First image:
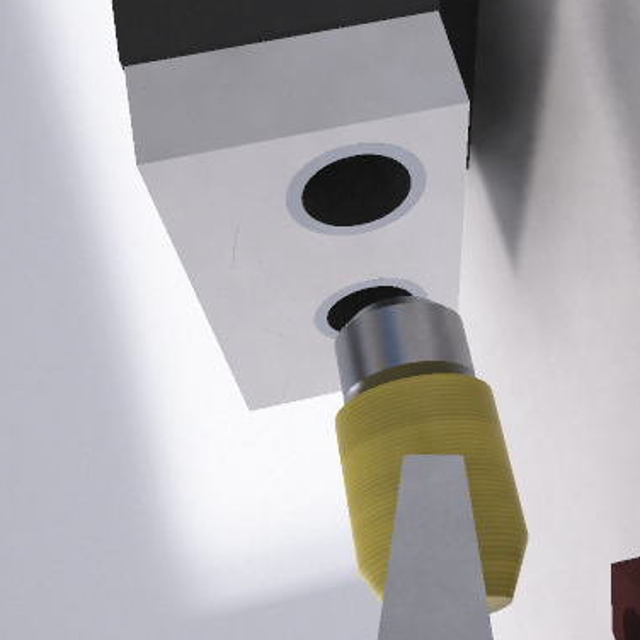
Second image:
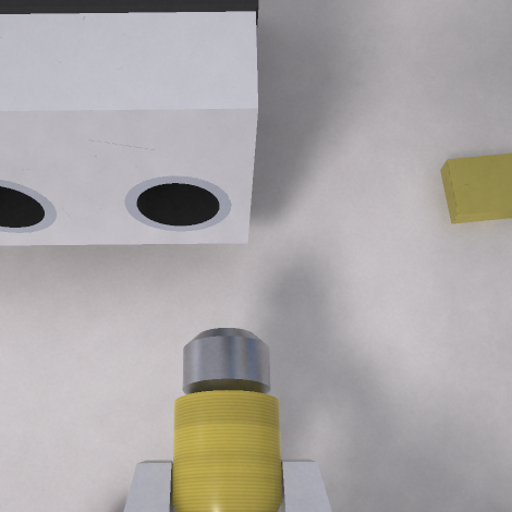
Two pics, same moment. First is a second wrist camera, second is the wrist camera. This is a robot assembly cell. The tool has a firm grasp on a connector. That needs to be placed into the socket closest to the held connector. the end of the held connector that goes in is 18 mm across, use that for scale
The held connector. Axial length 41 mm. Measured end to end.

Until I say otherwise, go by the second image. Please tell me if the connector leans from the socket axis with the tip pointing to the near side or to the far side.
Far side
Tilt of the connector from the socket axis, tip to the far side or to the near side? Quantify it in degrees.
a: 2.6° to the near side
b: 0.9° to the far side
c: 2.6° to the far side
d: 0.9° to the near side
c
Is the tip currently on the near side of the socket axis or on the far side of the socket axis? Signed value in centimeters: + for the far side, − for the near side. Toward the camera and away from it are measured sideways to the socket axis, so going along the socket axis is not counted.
-0.1
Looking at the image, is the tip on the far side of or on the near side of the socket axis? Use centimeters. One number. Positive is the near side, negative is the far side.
0.1
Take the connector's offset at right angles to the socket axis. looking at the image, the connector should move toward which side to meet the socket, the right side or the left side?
the left side
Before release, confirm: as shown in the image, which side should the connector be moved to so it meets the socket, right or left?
Left
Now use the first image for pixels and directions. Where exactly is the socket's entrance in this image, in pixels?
x=357, y=192
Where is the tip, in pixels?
x=395, y=320
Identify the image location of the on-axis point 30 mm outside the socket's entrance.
x=397, y=349
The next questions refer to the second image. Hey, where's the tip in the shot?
x=226, y=338
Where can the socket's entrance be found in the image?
x=178, y=205
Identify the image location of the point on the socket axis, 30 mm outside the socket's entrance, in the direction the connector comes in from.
x=177, y=335
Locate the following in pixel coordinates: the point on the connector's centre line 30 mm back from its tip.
x=227, y=482
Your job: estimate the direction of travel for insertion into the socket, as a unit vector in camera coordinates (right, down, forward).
[-0.01, -0.98, 0.22]
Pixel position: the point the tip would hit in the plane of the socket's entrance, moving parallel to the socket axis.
x=225, y=205
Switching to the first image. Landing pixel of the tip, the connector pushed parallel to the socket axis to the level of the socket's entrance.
x=351, y=150
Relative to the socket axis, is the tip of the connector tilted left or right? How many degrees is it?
Right, 2.6°
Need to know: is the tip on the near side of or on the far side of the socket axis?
Near side
